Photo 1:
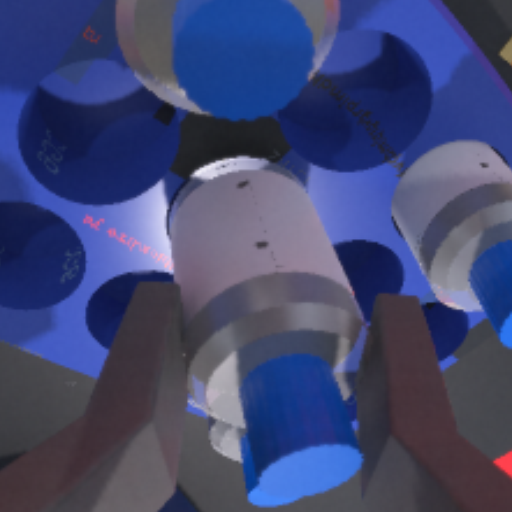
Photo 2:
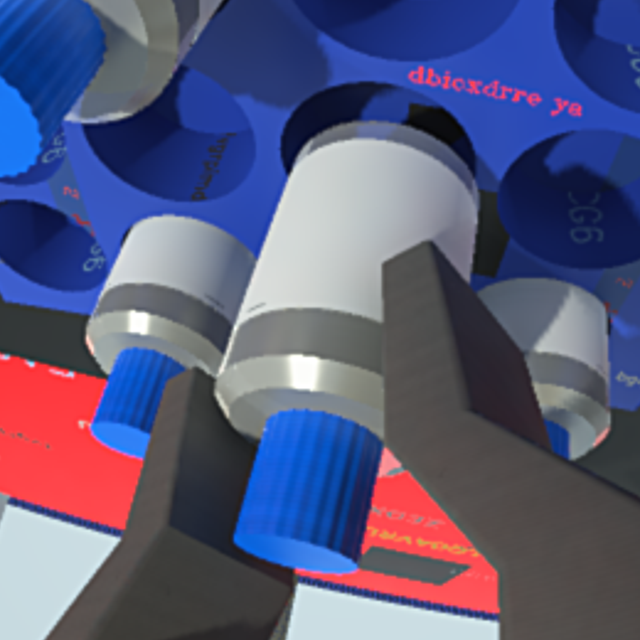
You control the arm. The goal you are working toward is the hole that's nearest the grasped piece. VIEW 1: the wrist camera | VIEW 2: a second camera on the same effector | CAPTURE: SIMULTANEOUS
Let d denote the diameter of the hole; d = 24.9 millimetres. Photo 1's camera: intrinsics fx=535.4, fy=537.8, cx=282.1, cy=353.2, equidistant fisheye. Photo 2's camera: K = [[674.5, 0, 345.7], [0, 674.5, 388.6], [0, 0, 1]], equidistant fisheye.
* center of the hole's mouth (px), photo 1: (238, 221)
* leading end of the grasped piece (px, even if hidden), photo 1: (239, 214)
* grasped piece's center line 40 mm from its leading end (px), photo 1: (295, 418)
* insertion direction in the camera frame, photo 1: [-0.17, -0.76, 0.63]
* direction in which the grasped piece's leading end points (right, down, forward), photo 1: [-0.22, -0.75, 0.62]
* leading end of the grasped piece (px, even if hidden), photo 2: (387, 183)
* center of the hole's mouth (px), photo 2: (376, 163)
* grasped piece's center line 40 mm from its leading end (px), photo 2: (313, 483)
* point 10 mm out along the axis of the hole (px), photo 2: (364, 218)
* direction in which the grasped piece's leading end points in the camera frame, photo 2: [0.21, -0.86, 0.46]
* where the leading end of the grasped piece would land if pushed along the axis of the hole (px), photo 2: (388, 175)
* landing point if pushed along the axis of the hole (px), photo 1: (238, 209)
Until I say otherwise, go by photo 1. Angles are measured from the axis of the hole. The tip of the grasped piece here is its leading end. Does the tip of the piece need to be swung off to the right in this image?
Yes.
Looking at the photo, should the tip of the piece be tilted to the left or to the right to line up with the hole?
To the right.
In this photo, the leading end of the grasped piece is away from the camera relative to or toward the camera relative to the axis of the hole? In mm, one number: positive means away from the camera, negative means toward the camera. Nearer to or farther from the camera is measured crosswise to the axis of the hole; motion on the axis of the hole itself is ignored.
-2.5
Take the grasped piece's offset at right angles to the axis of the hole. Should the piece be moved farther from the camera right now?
Yes
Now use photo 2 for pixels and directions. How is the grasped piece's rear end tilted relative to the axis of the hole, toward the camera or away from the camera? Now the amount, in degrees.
away, 2 degrees
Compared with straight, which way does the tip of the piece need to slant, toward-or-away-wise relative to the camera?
Away from the camera
